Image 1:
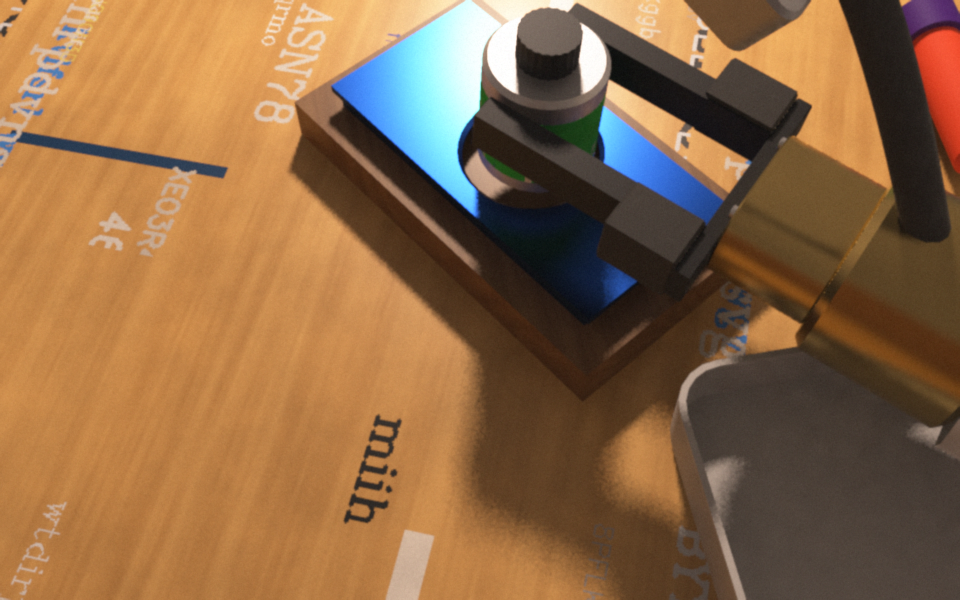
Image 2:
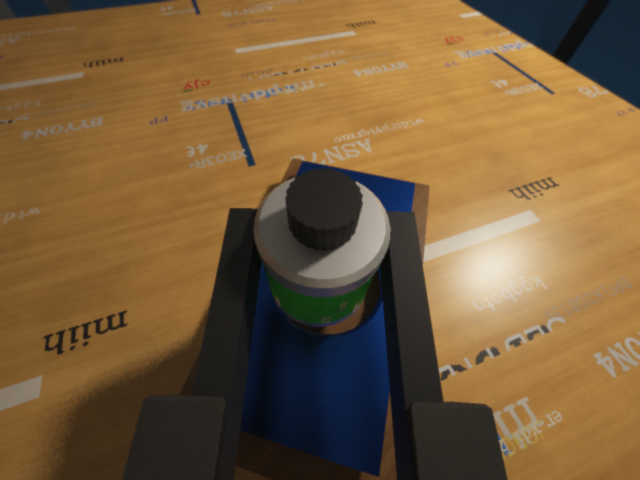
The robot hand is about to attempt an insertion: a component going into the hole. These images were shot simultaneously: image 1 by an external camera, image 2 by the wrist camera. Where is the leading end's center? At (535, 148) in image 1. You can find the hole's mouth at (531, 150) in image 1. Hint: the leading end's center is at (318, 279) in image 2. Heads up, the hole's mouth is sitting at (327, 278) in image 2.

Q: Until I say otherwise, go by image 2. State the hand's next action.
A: Tilt the component's back end 2.8 degrees away from the viewer, pivoting on its leading end. Move the component 4 mm to the right and 5 mm away from the viewer. Then guide it straight in.
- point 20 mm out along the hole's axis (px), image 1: (532, 115)
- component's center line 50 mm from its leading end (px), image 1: (547, 55)
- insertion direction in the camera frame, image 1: [0.01, 0.54, 0.84]
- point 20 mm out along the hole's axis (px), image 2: (328, 259)
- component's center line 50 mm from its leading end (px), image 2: (322, 219)
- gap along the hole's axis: 8 mm
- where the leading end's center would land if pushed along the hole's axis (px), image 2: (318, 286)
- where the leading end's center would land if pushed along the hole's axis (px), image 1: (534, 162)
